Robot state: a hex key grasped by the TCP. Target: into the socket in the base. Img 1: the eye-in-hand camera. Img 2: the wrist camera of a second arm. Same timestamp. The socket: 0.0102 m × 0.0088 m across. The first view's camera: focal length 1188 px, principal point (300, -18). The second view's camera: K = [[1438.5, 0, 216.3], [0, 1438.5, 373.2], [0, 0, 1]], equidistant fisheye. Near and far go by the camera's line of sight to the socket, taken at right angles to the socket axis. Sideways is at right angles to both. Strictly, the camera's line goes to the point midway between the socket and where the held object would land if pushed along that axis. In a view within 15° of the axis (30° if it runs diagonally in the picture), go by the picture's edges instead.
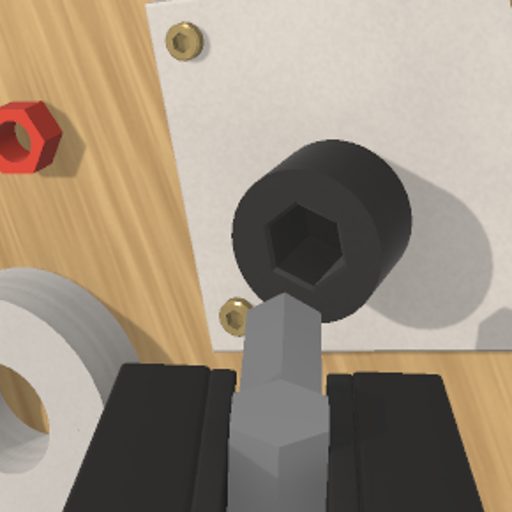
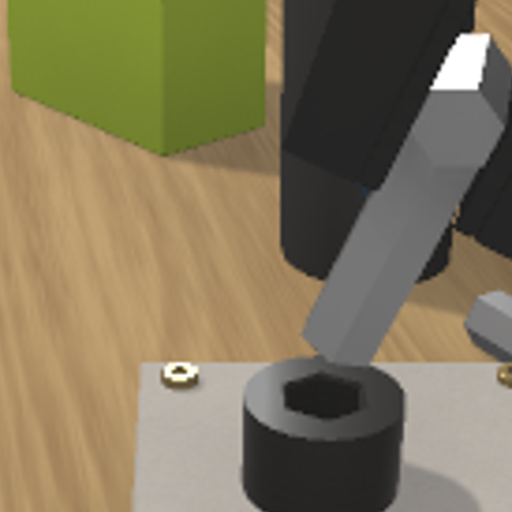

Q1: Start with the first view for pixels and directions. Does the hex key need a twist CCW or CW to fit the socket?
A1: It needs a 14° twist CCW.
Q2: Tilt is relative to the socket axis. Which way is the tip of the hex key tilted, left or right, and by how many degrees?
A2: Left, 19 degrees
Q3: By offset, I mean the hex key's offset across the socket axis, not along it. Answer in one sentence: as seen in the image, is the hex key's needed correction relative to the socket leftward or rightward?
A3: Its needed correction is leftward.
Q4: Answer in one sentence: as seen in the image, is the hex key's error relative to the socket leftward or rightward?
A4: Its error is rightward.
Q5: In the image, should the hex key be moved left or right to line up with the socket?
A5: Left
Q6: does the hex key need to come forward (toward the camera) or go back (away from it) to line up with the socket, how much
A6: forward, 3 mm
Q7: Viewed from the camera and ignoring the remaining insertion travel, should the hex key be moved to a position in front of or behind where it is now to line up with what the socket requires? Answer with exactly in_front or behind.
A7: in_front
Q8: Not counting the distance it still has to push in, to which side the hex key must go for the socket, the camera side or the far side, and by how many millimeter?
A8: To the camera side, 3 mm.
